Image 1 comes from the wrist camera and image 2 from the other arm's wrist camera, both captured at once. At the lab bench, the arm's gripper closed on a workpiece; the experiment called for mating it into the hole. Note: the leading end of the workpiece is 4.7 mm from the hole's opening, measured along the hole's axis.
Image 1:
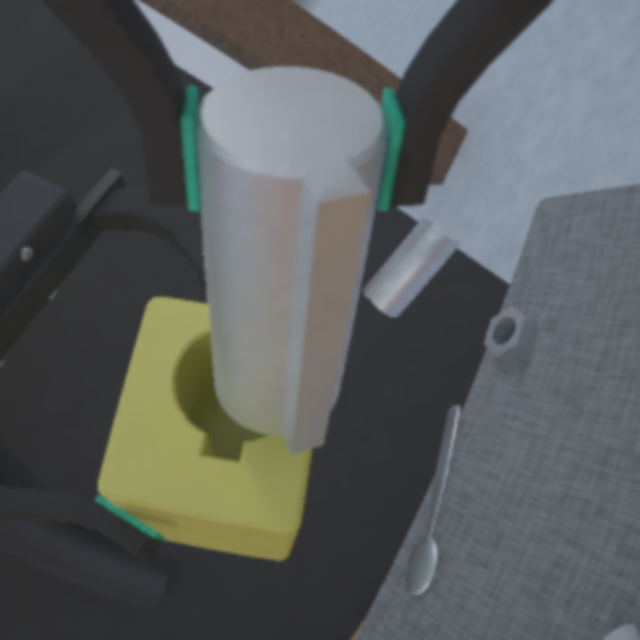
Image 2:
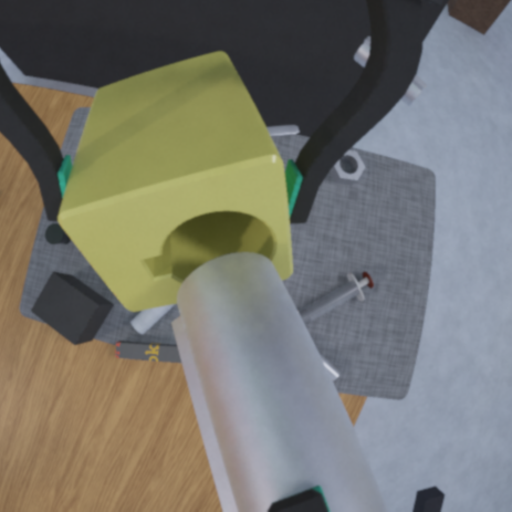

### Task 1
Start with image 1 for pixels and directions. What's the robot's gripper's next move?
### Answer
Swing the workpiece's tail end 10.8° toward the viewer, pivoting on its tip. Roll it 28.1° clockwise, as seen from its tail end. Move the workpiece 11.4 mm to the left and 2.8 mm away from the viewer. Then push it straight in.
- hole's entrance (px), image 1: [236, 380]
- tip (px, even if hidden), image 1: [277, 382]
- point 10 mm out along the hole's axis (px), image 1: [235, 367]
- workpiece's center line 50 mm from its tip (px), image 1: [284, 260]
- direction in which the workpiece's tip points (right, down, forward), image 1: [-0.02, 0.73, 0.68]
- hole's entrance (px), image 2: [219, 254]
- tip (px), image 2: [226, 287]
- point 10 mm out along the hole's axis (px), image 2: [223, 280]
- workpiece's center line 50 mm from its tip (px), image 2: [281, 428]
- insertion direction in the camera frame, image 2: [-0.04, -0.75, 0.66]
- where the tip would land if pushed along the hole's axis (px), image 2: [224, 275]
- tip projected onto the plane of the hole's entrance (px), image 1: [277, 388]
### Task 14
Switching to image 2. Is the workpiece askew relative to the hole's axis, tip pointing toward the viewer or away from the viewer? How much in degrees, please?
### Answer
away, 1.9°
